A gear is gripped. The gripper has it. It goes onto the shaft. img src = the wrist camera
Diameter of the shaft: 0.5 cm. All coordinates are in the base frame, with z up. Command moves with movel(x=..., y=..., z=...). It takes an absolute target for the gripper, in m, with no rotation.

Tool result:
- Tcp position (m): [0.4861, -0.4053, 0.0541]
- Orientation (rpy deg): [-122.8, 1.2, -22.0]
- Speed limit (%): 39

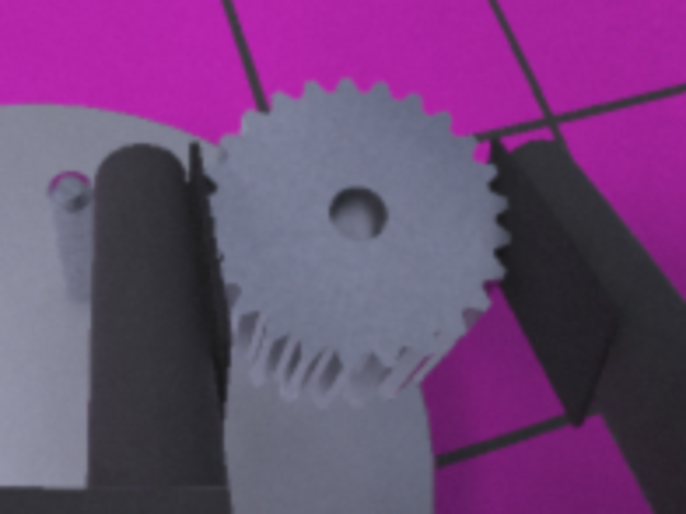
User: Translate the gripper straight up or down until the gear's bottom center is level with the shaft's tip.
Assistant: movel(x=0.4861, y=-0.4053, z=0.0526)
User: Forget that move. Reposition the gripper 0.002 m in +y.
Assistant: movel(x=0.4861, y=-0.4033, z=0.0541)
